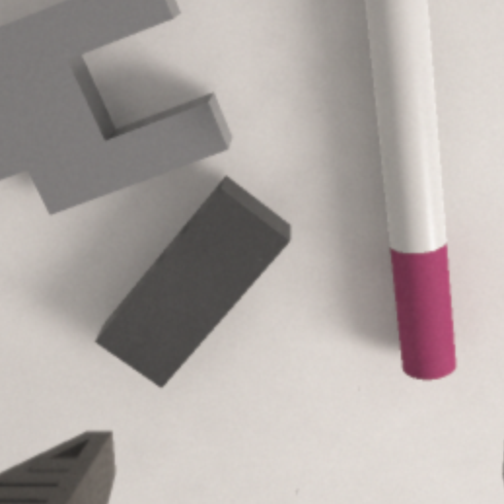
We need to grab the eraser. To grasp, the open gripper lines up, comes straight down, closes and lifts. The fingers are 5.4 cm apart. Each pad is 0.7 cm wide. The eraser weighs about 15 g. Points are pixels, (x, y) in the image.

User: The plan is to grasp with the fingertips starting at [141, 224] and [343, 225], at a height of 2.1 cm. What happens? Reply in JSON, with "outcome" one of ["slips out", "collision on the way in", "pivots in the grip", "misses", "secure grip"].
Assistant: {"outcome": "misses"}
